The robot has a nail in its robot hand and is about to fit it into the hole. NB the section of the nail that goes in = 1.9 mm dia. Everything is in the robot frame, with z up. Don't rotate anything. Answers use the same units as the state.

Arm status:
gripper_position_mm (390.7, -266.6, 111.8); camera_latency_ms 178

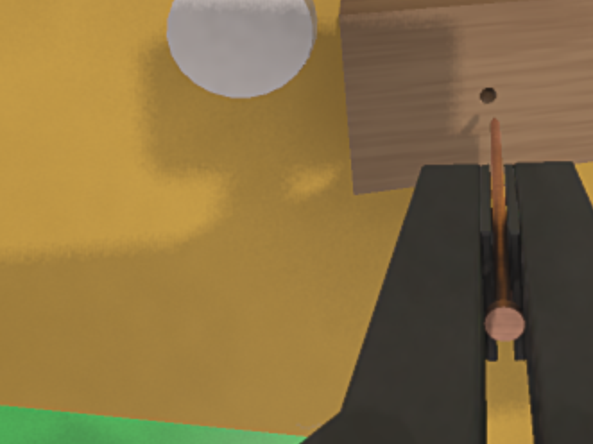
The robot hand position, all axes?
(390.7, -266.6, 111.8)
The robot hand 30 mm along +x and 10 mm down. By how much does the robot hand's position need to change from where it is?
(30.0, 0.0, -10.0)
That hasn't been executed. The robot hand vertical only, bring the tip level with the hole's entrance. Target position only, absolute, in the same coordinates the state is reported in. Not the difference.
(390.7, -266.6, 100.6)
